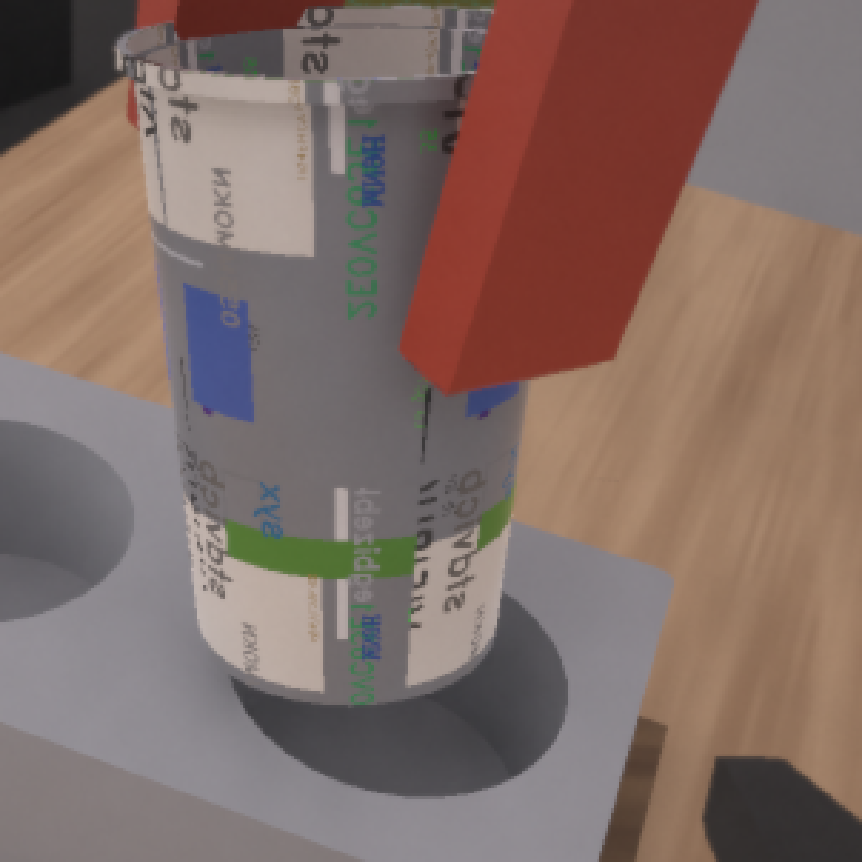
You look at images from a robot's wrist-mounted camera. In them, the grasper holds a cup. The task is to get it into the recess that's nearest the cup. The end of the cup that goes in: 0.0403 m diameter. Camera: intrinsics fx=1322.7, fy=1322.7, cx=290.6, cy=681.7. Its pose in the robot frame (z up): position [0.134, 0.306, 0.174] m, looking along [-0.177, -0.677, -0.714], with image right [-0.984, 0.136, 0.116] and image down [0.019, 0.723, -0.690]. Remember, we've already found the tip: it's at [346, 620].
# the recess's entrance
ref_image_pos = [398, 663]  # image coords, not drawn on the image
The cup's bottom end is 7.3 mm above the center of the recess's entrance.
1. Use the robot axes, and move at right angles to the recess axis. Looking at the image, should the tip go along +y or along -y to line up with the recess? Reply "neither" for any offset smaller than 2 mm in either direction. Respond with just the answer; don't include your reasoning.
neither
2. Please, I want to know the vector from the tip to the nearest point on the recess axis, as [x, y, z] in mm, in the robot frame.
[-8.4, 1.0, 0.0]
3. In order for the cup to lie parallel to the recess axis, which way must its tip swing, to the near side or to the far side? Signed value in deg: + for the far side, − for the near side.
+10
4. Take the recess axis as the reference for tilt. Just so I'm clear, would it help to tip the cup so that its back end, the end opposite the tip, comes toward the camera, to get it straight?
Yes
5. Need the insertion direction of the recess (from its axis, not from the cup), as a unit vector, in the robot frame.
[0.00, 0.00, -1.00]
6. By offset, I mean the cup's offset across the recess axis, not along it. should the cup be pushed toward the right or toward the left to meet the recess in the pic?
toward the right
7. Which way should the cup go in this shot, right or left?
It should go right.
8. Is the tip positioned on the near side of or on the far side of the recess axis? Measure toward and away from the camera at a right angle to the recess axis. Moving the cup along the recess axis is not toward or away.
Near side
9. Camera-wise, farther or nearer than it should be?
Nearer
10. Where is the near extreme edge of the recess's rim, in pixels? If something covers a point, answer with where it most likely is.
[372, 791]
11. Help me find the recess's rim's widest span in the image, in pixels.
345
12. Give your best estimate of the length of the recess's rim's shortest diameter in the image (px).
239
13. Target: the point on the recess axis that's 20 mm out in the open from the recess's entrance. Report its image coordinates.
[425, 555]
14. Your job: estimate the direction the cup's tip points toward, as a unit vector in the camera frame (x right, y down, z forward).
[0.01, 0.83, 0.56]
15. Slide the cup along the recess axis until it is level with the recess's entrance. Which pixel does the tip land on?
[338, 658]
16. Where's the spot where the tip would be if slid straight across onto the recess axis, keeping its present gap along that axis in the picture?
[407, 625]
